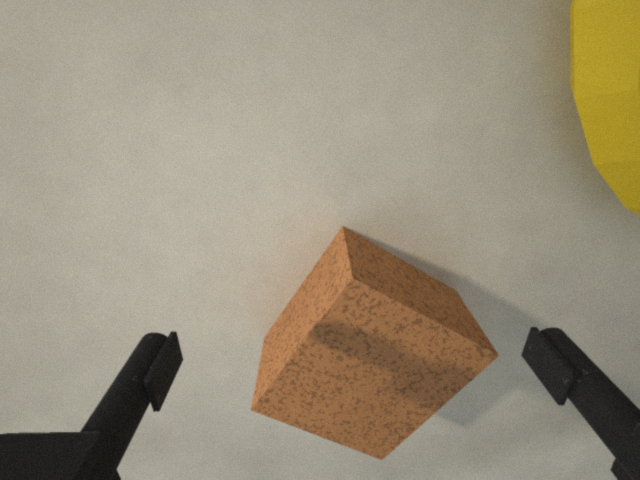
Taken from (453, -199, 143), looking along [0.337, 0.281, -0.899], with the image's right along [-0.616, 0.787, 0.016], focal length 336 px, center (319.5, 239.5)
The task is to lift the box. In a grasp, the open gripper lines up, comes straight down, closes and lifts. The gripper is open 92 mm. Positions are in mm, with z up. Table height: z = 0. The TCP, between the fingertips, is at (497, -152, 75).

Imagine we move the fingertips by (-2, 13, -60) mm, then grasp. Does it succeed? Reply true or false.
false

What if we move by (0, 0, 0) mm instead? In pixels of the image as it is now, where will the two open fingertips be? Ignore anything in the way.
(179, 346) and (526, 341)

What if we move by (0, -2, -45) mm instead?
(216, 258) and (455, 255)
